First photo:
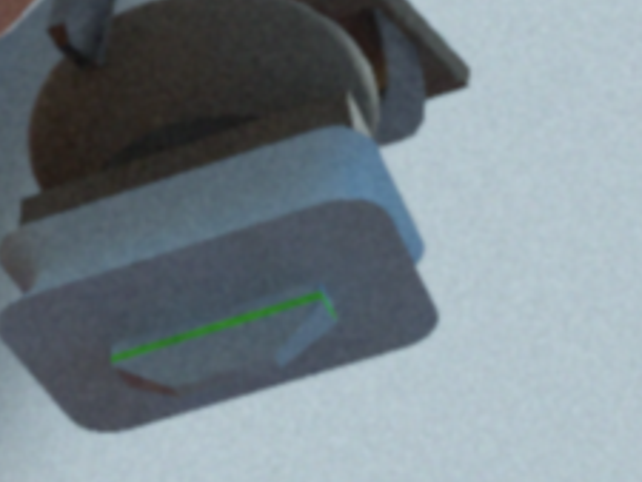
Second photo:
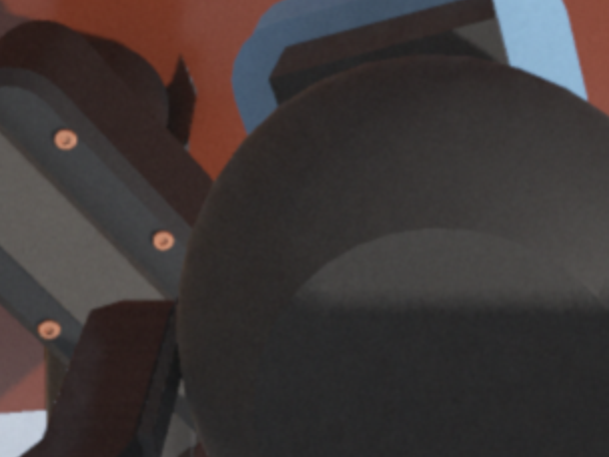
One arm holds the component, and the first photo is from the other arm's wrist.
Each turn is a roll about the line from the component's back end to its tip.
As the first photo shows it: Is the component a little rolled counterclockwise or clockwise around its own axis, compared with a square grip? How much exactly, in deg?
Clockwise, 15°

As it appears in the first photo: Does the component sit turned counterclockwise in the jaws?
No

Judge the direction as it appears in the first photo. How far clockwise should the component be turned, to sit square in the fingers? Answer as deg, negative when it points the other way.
-15
